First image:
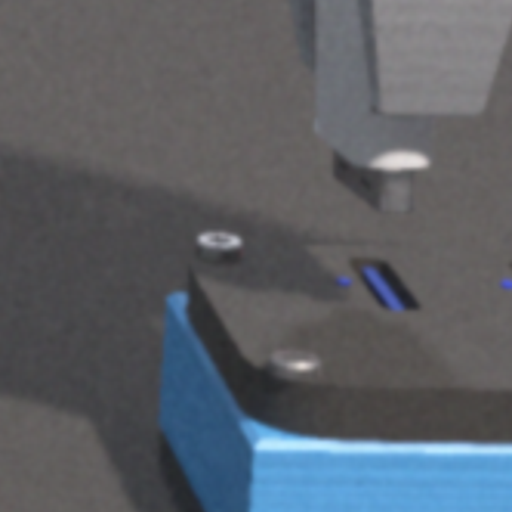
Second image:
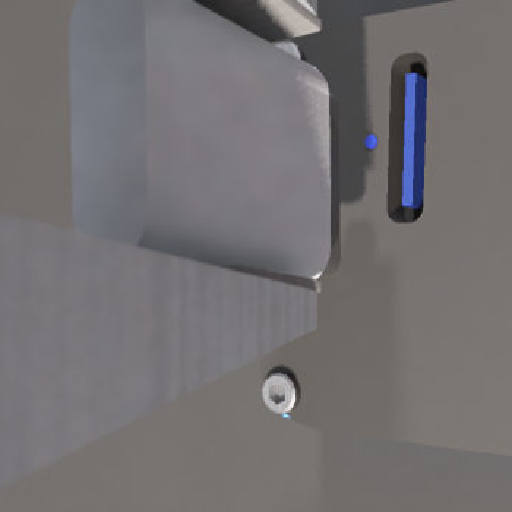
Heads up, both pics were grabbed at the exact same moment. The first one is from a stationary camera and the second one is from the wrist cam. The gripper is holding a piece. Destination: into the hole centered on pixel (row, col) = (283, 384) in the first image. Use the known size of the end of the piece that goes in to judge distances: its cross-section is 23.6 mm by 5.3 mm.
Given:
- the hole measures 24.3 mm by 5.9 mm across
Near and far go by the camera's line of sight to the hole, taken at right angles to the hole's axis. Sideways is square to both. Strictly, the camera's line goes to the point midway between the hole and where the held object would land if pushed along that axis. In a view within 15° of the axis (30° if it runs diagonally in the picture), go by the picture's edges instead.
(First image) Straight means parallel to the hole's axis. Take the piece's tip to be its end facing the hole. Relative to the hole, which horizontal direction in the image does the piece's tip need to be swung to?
Left

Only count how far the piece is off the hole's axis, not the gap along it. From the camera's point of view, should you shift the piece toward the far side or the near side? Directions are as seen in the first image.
The far side

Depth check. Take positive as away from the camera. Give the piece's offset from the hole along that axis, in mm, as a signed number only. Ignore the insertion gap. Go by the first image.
-9

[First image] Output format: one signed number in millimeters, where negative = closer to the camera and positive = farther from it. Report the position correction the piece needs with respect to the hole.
9

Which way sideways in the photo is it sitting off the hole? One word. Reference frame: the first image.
left

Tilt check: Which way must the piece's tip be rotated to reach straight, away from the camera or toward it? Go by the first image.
The tip must be rotated 2.1° away from the camera.

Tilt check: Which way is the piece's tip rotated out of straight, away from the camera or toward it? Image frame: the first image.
The tip is rotated 2.1° toward the camera.

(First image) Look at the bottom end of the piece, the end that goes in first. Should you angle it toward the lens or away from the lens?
away
